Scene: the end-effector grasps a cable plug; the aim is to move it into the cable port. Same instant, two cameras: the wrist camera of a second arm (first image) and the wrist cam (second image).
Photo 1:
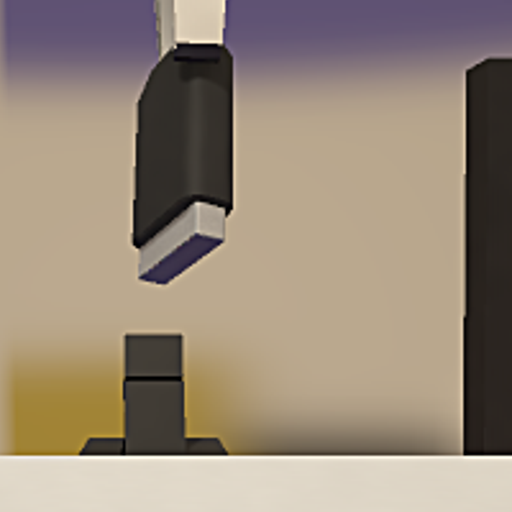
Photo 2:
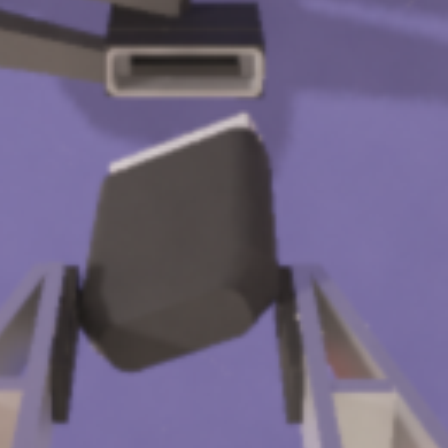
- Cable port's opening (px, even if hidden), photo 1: [150, 360]
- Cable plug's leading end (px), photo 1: [179, 261]
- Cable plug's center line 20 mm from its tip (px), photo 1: [181, 169]
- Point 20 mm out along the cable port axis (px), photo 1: [148, 262]
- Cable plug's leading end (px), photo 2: [185, 154]
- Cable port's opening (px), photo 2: [184, 72]
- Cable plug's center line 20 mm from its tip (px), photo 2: [182, 221]
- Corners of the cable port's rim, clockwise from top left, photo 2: [112, 53], [257, 53], [256, 91], [112, 90]
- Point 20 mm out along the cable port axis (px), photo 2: [184, 120]
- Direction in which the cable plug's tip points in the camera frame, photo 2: [0.04, -0.40, 0.92]
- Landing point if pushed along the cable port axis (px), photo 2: [185, 102]
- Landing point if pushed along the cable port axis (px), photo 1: [182, 360]

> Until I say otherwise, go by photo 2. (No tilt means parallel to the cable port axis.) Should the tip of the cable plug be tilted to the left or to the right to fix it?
The tip should be tilted to the left.

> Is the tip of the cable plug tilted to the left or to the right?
The tip is tilted to the right.

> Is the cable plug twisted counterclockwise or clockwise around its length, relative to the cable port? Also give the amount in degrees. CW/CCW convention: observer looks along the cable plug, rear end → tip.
24.4° counterclockwise

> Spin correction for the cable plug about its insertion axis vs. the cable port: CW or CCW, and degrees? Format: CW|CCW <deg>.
CW 24.4

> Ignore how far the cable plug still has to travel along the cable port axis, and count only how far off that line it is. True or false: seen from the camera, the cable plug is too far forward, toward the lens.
False

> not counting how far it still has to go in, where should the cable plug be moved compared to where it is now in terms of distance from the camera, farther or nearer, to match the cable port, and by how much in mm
nearer, 5.9 mm

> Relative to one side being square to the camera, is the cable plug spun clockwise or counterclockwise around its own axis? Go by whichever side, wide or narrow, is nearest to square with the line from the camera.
Counterclockwise

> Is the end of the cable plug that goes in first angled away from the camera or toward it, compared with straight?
toward

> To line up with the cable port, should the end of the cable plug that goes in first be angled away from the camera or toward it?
away

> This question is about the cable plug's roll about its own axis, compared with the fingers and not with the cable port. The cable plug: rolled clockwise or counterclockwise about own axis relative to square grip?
Counterclockwise

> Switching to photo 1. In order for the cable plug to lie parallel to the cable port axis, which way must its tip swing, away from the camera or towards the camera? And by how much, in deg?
1.6° towards

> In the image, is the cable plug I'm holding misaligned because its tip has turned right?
No
